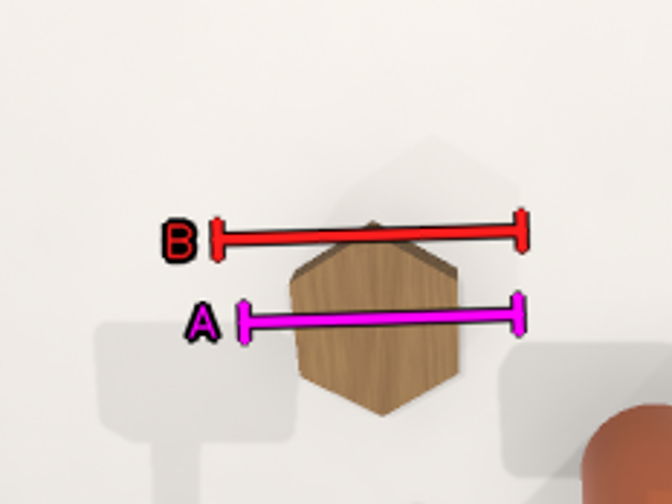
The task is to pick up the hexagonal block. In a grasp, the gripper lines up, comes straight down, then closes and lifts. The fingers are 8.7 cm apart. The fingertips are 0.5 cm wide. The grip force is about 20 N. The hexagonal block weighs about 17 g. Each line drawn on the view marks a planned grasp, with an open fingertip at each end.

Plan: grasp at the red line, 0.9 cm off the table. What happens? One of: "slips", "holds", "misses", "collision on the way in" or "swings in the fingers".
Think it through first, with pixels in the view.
Open fingertips: (217, 239) and (521, 230)
Way in: clear.
The fingers overlap it by 0.5 cm from their tips.
They meet a corner or a slope.
That's too steep for friction to hold.
Answer: slips
